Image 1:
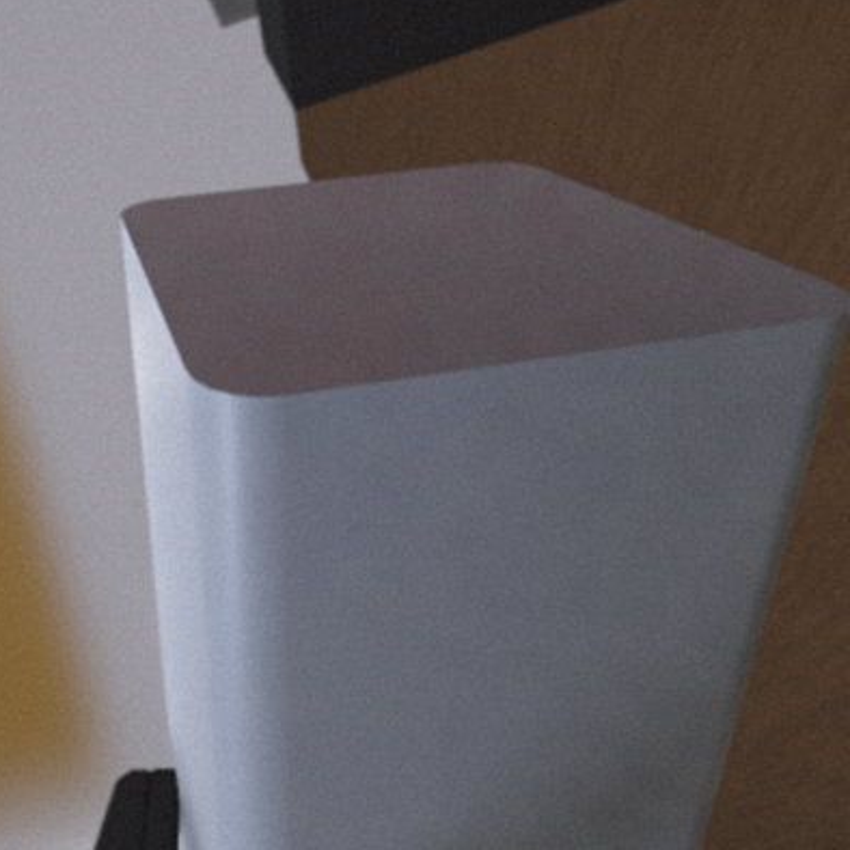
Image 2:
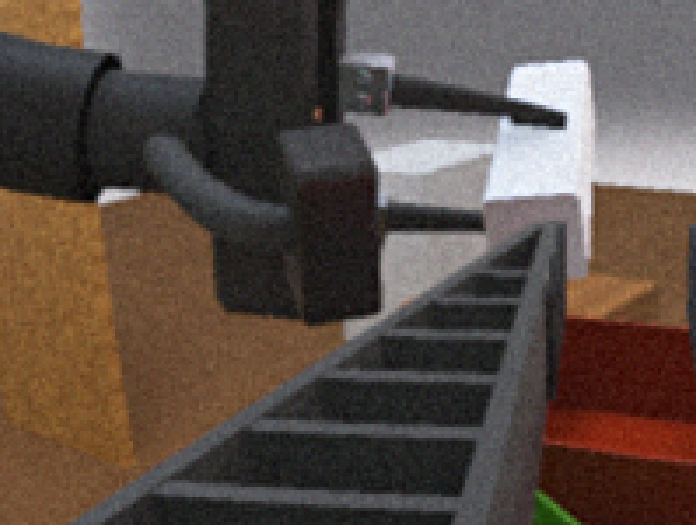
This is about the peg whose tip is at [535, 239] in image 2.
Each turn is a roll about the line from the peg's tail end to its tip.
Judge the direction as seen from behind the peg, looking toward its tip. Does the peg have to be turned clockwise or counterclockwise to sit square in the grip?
counterclockwise
